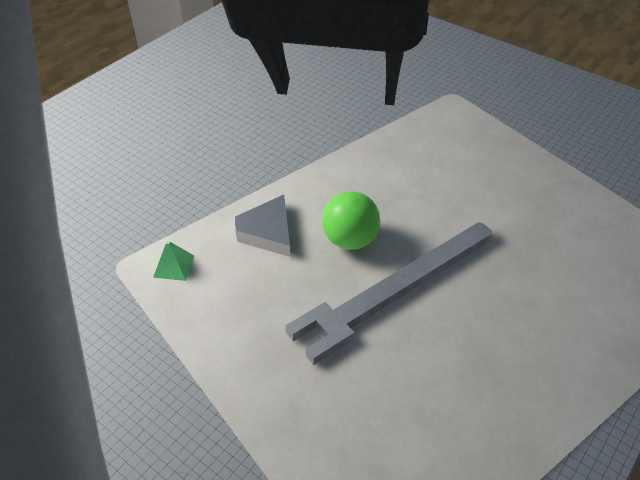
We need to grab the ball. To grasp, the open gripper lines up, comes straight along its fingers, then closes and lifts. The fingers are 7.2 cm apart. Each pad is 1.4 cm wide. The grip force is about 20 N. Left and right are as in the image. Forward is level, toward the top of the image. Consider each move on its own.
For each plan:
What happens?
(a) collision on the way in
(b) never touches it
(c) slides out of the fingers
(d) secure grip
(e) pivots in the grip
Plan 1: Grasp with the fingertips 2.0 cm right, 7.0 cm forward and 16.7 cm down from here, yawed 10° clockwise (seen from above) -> c
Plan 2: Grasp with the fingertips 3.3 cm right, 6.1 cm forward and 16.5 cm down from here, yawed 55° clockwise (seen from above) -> c
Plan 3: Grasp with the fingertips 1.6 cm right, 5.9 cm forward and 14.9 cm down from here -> b
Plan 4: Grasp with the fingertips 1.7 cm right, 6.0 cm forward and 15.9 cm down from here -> c
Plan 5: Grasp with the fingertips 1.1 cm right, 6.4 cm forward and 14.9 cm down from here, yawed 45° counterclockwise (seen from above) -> b
